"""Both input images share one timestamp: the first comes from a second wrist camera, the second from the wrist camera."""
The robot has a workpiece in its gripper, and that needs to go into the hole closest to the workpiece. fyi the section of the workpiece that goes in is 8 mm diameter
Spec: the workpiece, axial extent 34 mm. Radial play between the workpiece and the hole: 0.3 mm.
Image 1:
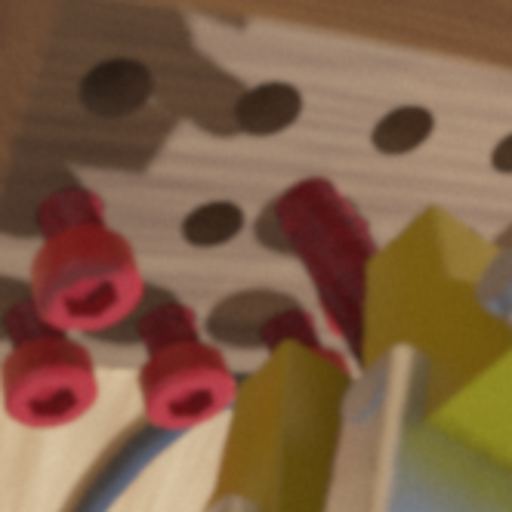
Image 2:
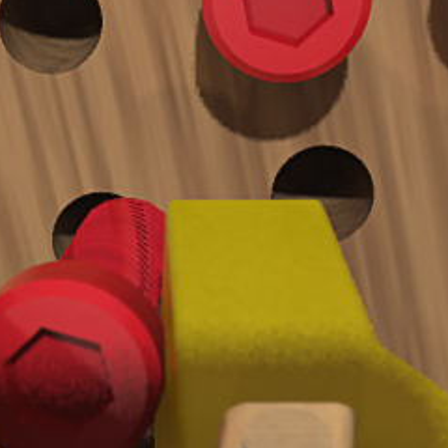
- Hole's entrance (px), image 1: (268, 109)
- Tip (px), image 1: (305, 200)
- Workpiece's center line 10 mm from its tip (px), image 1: (339, 259)
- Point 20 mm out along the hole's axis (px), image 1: (318, 227)
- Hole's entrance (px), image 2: (102, 240)
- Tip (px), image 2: (128, 245)
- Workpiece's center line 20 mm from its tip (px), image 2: (91, 316)
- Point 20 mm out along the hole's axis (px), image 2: (86, 319)
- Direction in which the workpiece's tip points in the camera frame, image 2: [0.15, -0.34, 0.93]
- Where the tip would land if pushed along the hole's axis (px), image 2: (134, 203)
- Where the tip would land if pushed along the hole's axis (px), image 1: (277, 134)

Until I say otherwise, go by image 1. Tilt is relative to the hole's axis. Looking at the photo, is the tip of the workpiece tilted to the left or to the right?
To the left.

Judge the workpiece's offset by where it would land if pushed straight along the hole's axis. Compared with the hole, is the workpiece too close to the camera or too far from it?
Too far

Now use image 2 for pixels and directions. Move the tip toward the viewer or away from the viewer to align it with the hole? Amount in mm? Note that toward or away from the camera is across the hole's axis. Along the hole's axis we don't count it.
3.7 mm away

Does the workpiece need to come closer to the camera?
No.

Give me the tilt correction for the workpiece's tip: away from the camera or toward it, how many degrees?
Toward the camera, 2°

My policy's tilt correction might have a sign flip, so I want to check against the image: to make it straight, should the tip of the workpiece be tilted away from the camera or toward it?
The tip should be tilted toward the camera.
